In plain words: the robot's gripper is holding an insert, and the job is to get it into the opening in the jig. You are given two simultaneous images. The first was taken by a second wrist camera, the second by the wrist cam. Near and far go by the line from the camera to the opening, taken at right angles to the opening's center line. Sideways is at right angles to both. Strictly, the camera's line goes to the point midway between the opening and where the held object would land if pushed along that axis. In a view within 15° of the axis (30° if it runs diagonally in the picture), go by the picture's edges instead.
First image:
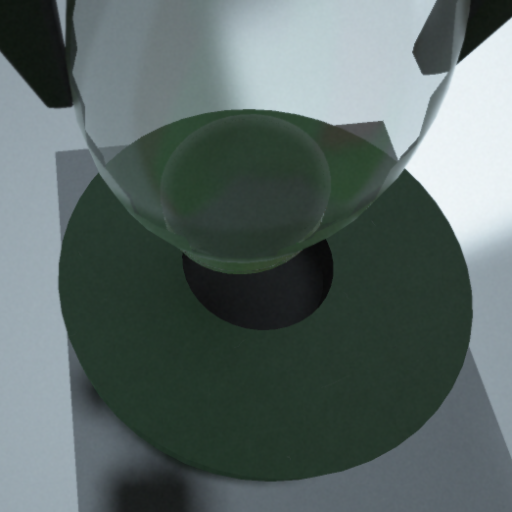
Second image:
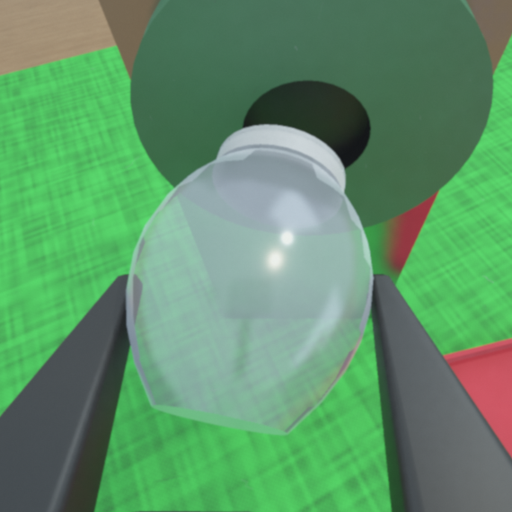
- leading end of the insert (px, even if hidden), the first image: (241, 212)
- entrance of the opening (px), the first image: (257, 259)
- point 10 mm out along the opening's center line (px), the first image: (268, 235)
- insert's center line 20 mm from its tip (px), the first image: (244, 145)
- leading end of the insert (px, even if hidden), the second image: (284, 162)
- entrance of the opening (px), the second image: (306, 136)
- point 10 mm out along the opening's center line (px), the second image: (306, 162)
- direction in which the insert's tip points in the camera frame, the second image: [0.17, -0.85, 0.50]
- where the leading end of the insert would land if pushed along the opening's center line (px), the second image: (285, 125)
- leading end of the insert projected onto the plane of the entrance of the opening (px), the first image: (230, 248)
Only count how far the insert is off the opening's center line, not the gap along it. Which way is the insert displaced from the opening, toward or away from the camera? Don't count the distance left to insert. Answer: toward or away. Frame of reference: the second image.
toward
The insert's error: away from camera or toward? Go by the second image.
Toward the camera.
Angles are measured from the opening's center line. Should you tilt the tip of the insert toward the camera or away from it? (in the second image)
away
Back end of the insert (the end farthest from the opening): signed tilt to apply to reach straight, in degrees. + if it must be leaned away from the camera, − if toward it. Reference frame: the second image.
-2.7°
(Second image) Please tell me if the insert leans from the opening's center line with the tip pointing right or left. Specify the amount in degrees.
9.7° right
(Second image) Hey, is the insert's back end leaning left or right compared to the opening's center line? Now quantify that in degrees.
9.7° left
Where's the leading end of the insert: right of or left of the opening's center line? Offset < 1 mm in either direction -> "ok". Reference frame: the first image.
left
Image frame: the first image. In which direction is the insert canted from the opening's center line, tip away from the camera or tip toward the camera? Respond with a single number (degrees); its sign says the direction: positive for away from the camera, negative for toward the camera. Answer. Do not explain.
6.9
